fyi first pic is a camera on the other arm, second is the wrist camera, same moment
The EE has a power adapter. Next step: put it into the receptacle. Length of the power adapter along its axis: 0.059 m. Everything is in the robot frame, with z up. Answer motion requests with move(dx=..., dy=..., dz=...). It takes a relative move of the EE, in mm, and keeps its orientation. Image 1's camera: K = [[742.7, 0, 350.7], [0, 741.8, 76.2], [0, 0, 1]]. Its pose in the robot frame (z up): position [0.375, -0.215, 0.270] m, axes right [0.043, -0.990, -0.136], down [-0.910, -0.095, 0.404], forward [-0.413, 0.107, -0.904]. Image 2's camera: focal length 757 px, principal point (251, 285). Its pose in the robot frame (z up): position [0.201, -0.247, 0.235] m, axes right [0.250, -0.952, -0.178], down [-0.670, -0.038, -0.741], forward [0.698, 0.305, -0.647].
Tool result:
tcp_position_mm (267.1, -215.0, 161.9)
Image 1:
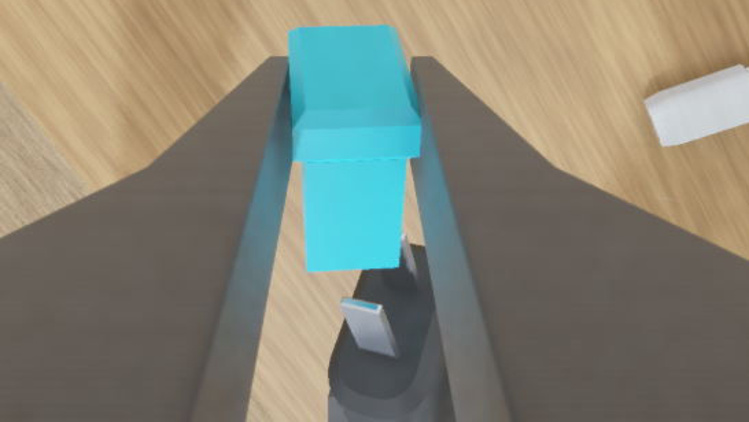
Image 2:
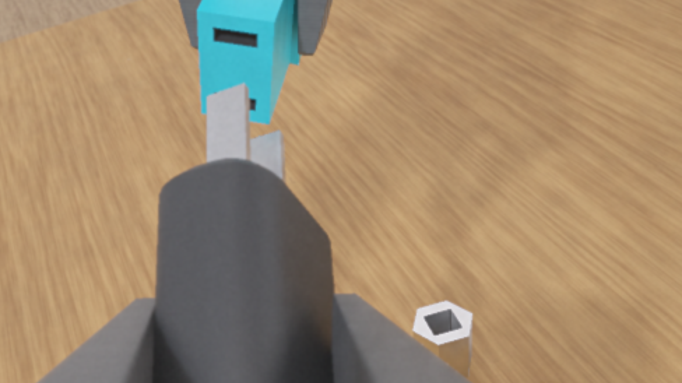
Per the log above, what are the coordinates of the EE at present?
(267.1, -215.0, 161.9)

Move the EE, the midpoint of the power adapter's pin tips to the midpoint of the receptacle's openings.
move(dx=10.2, dy=4.3, dz=2.5)

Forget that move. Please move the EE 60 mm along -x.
move(dx=-60.0, dy=0.0, dz=0.0)
